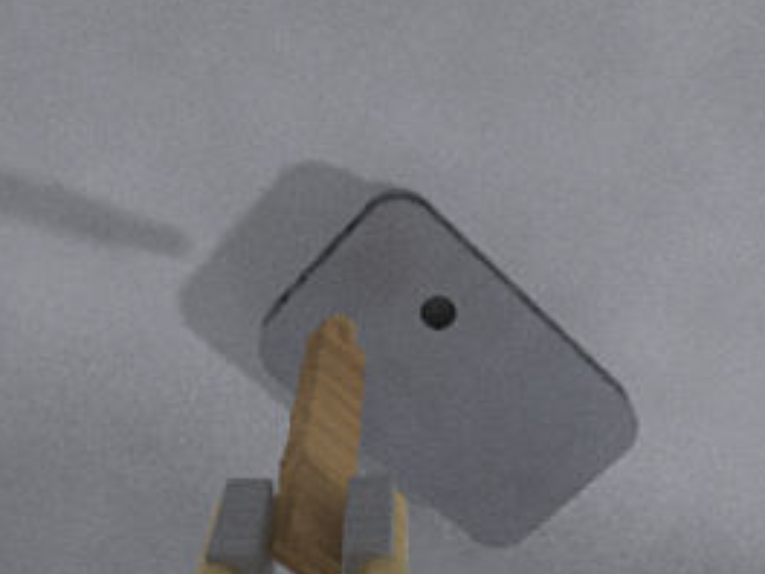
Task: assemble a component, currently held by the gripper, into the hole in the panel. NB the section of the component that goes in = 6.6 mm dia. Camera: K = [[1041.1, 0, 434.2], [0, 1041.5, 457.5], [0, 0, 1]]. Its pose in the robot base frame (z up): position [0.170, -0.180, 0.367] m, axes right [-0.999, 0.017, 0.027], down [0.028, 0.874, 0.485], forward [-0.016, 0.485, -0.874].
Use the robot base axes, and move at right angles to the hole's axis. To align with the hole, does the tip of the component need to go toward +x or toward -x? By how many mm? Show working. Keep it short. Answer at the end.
Move to the right ≈ 19.9 mm, along [-1.00, 0.06, 0.00]
Move away from the viewer ≈ -0.1 mm, along [0.06, 1.00, 0.00]
x: 19.9 × -1.0 + -0.1 × 0.06 = -19.9 mm
So: -x, 19.9 mm
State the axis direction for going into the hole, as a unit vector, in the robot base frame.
[0.00, 0.00, -1.00]
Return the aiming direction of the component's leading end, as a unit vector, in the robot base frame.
[0.00, 0.00, -1.00]
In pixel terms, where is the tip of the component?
(338, 330)
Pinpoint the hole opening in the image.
(438, 313)
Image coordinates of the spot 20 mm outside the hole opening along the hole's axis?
(441, 351)
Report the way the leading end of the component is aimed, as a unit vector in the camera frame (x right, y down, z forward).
[-0.03, -0.48, 0.87]
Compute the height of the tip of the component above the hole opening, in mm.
10.9 mm
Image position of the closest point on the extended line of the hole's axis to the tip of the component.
(439, 333)
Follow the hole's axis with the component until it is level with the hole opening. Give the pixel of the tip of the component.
(341, 310)
